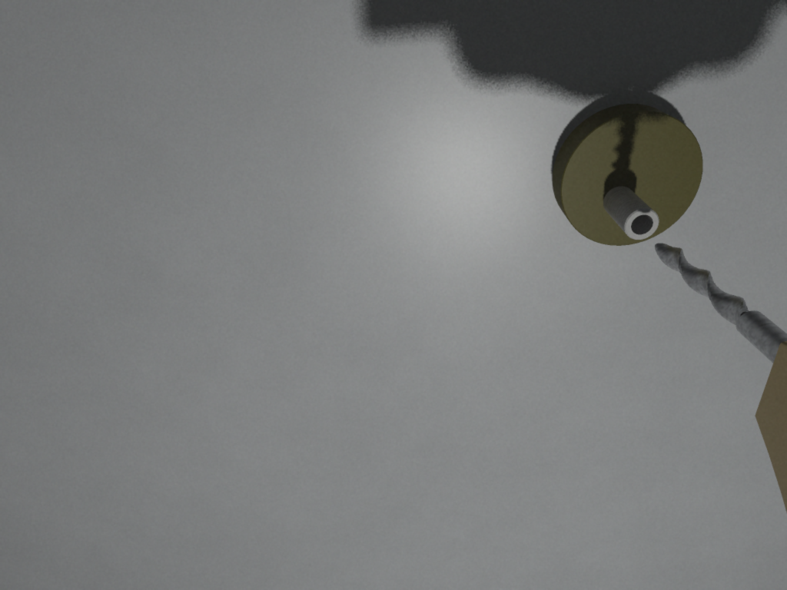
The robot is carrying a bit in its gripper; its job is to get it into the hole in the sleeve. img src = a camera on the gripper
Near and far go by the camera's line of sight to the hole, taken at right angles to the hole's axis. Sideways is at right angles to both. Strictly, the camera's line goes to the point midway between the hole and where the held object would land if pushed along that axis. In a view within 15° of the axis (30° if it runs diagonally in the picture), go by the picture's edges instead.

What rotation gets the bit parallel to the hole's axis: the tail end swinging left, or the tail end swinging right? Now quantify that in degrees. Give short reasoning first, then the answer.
Leading end at (663, 248)
50 mm back along its center line: (768, 338)
If it were straight, that would be at (758, 345)
The difference has a component of 12.2 px right
At about 5.21 px/mm, that's 12.2 / 5.21 = 2.3 mm
Its tail end leans asin(2.3 / 50) = 3° that way, so its leading end points left
So: left, 3 degrees
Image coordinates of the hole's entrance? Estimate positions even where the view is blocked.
(642, 224)
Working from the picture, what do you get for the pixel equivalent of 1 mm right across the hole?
3.4
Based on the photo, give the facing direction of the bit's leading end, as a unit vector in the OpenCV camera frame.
[-0.01, -0.45, 0.89]
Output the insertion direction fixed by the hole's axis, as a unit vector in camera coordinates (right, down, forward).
[0.02, -0.49, 0.87]
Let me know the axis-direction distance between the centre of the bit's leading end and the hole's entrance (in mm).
18.5 mm
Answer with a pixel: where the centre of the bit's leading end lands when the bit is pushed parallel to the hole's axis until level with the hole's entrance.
(640, 224)
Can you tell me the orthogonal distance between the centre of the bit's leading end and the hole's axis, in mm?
0.6 mm
